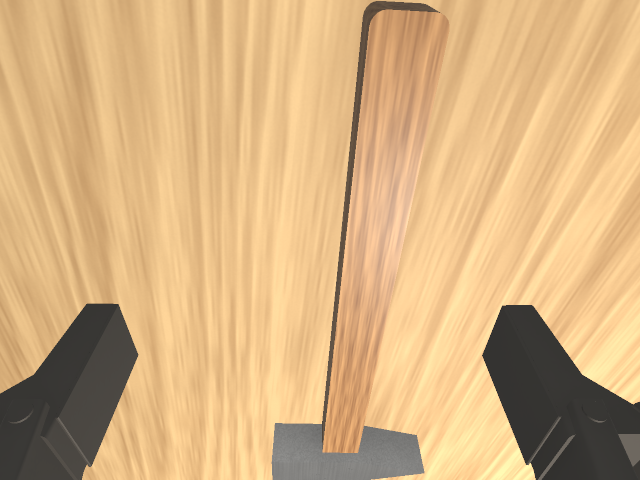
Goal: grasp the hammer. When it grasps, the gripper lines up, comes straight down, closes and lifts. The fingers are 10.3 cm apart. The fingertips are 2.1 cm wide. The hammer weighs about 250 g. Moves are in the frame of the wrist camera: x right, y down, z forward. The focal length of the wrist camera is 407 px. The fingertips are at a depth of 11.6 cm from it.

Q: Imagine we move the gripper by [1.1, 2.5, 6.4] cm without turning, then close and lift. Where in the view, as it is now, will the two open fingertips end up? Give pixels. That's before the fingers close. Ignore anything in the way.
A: [222, 354] and [455, 354]

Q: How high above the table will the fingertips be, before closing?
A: 0.6 cm

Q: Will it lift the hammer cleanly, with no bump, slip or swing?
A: Yes
